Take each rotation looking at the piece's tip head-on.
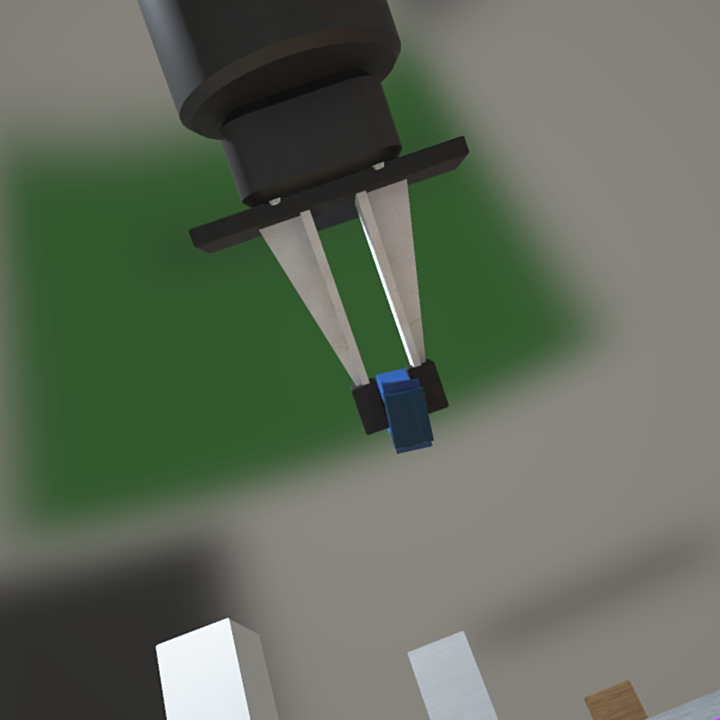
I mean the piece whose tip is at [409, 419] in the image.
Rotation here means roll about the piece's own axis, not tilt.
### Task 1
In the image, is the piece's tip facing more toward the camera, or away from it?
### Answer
Toward
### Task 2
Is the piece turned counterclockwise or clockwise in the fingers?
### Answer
Clockwise
